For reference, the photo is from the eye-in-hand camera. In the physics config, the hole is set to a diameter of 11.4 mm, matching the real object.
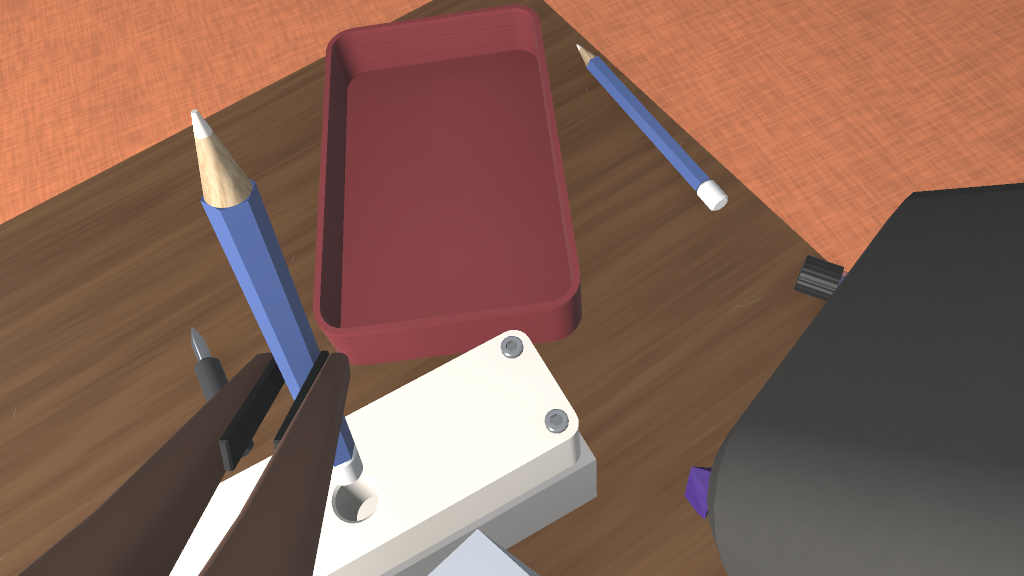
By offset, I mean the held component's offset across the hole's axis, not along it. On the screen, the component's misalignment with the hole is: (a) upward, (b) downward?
(a) upward
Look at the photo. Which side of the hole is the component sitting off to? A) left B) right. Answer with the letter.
A
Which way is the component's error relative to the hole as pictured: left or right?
Left
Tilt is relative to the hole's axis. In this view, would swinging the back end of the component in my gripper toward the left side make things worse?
No
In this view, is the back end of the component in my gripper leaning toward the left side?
No
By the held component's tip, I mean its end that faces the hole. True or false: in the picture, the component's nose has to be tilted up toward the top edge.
True
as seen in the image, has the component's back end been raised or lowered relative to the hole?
it's been raised.
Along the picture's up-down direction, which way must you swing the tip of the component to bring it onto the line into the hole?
Upward
